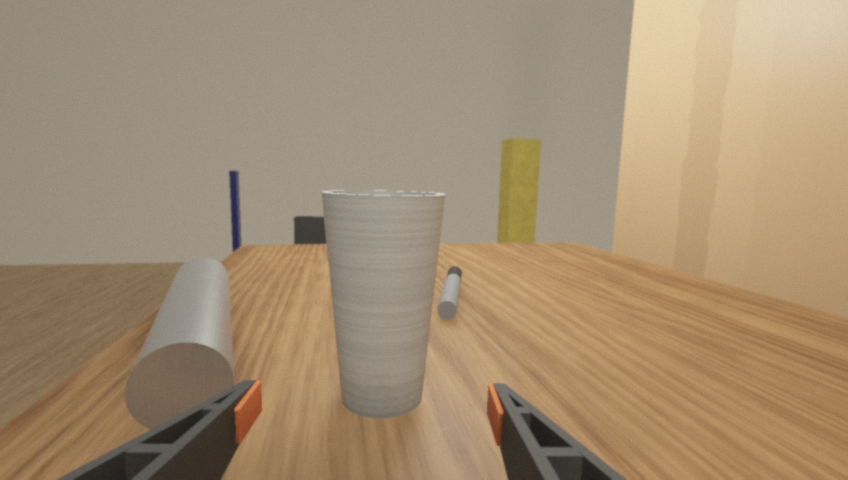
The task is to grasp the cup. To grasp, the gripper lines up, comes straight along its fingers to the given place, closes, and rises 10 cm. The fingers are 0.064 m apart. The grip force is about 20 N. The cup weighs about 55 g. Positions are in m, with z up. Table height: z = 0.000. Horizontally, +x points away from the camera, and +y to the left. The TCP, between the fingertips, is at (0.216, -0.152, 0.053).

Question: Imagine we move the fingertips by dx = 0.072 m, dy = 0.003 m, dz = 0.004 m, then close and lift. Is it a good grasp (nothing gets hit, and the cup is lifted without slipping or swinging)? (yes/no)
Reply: no
